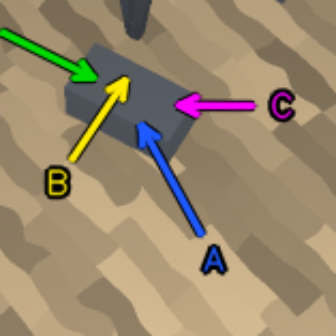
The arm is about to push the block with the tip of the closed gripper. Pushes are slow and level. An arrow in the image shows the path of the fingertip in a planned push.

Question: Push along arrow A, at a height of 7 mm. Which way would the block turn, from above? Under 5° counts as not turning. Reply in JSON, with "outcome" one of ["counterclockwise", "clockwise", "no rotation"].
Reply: {"outcome": "counterclockwise"}
